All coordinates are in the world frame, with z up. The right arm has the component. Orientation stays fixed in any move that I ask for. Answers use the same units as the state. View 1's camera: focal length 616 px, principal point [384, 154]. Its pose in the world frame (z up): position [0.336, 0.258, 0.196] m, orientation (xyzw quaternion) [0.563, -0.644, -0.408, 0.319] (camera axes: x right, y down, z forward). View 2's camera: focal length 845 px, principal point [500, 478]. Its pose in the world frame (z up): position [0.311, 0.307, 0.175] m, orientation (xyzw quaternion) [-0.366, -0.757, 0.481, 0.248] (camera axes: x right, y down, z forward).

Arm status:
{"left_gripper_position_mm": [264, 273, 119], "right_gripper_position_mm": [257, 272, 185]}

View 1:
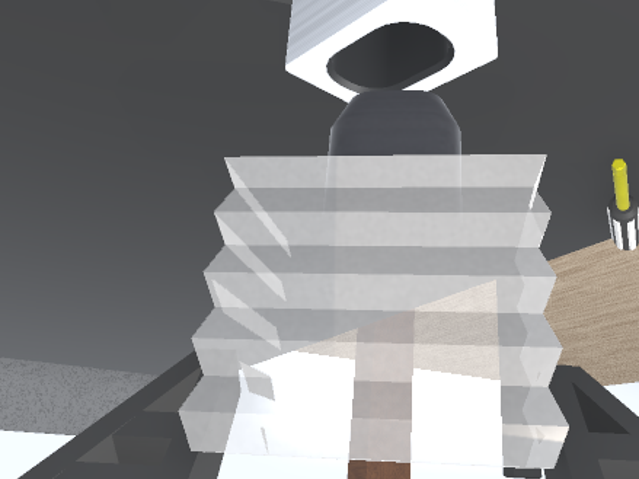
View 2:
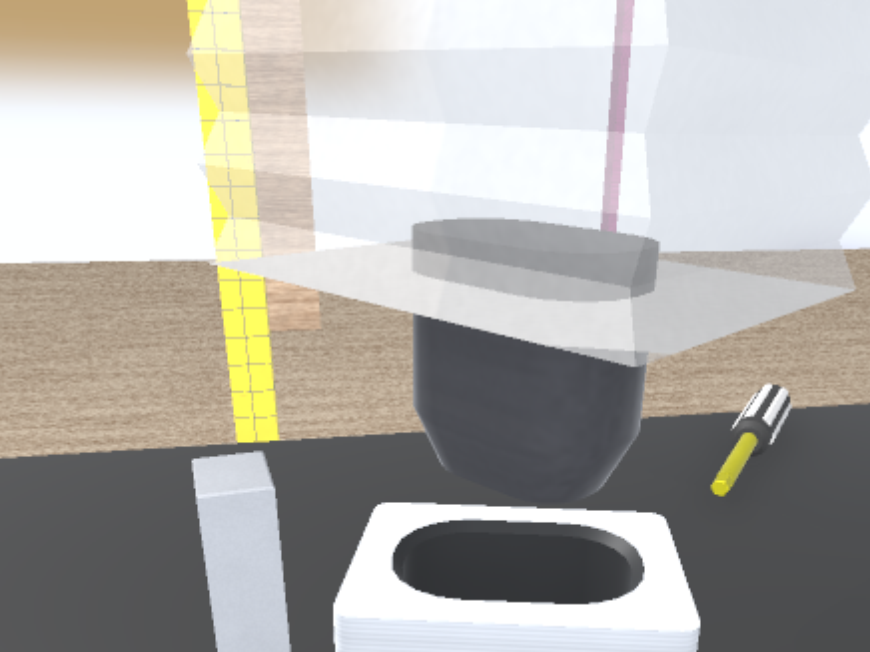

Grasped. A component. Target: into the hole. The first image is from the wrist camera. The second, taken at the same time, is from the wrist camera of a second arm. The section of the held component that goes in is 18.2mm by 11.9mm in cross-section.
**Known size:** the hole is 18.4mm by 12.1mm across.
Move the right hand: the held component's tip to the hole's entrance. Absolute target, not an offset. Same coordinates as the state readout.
[259, 273, 178]
